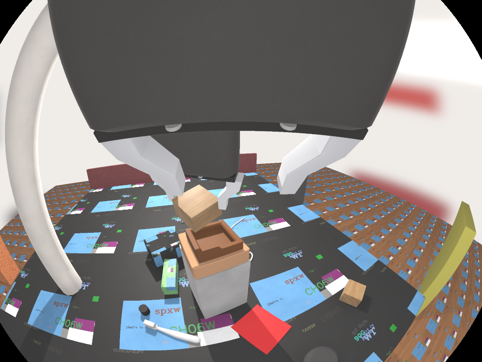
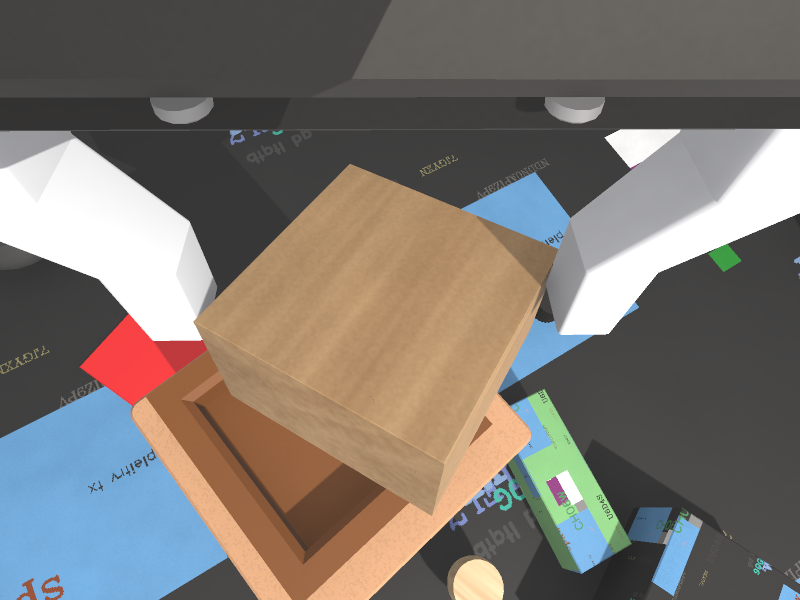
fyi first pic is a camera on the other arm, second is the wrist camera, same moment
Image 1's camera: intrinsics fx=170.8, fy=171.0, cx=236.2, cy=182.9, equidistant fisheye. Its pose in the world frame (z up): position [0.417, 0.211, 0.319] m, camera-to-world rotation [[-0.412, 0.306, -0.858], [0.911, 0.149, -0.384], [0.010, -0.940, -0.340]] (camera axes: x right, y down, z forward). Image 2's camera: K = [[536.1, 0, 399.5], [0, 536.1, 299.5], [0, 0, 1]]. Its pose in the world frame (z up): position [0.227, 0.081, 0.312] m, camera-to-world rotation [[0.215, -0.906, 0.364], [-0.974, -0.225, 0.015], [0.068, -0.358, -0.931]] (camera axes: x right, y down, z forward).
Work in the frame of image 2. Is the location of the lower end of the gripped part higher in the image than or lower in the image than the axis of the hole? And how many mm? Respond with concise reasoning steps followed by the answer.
Leading end at (387, 361), hole at (321, 410)
Gap along the axis ≈ 36.4 mm
Pushed straight in, it lands at (381, 394)
Its miss has a component of 16.7 px up in the image
Scale that way ≈ 3.67 px/mm
Offset = 16.7 / 3.67 = 4.6 mm
Final answer: 4.6 mm higher
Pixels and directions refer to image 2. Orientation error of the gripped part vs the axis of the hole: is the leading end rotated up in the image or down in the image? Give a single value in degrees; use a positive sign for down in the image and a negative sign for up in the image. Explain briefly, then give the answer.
Leading end at (387, 361)
20 mm back along its center line: (387, 306)
If it were straight, that would be at (393, 333)
The difference has a component of 28.0 px up in the image
At about 5.26 px/mm, that's 28.0 / 5.26 = 5.3 mm
Its back end leans asin(5.3 / 20) = 15° that way, so its leading end points down in the image
Final answer: +15
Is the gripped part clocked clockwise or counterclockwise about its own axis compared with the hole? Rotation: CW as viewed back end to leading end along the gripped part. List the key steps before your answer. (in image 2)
Across its leading end, its midline runs from (300, 315) to (486, 413)
Matched to the hole, that would run from (322, 296) to (465, 439)
So it's rolled about 18° counterclockwise
Final answer: Counterclockwise
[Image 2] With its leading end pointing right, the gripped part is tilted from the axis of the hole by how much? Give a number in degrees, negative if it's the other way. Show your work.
Leading end at (387, 361)
20 mm back along its center line: (387, 306)
If it were straight, that would be at (393, 333)
The difference has a component of 5.3 px left
At about 5.55 px/mm, that's 5.3 / 5.55 = 1.0 mm
Its back end leans asin(1.0 / 20) = 3° that way, so its leading end points right
Final answer: +3
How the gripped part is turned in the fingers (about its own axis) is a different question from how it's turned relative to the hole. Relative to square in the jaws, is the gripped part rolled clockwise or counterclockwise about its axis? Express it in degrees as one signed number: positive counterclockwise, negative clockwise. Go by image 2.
-32
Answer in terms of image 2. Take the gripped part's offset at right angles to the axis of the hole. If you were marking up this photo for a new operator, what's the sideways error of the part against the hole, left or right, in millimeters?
Right, 16.3 mm
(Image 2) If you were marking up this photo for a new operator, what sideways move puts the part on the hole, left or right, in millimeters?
Left, 16.3 mm
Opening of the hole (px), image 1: (212, 235)
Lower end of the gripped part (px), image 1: (198, 214)
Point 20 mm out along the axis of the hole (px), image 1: (211, 224)
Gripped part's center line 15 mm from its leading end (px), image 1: (196, 206)
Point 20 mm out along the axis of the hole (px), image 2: (315, 396)
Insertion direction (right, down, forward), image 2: [-0.07, 0.36, 0.93]
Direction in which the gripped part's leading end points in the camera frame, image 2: [-0.02, 0.59, 0.80]
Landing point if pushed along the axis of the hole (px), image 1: (200, 235)
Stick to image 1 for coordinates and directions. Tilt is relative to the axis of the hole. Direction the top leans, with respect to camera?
Toward the camera.
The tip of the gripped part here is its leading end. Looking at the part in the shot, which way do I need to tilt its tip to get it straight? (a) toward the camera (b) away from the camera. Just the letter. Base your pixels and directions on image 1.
a
